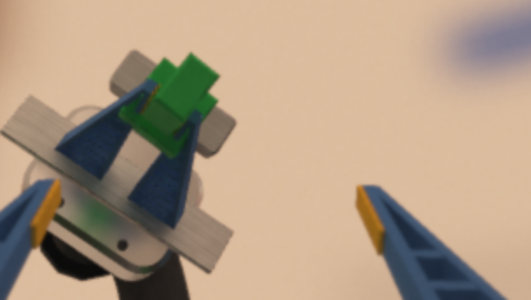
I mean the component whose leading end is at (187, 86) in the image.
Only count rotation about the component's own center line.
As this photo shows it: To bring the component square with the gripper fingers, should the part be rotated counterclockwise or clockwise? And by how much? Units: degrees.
Counterclockwise, 5°
